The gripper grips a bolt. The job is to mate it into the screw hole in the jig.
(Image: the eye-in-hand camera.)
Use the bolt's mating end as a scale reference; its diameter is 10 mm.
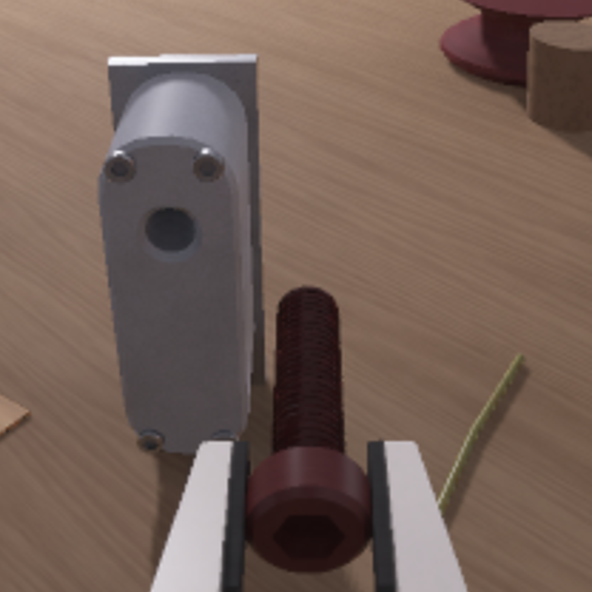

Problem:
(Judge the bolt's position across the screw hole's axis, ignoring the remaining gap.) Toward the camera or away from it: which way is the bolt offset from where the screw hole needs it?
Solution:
Toward
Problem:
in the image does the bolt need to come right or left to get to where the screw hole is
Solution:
left
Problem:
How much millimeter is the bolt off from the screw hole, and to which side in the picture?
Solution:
25.6 mm to the right
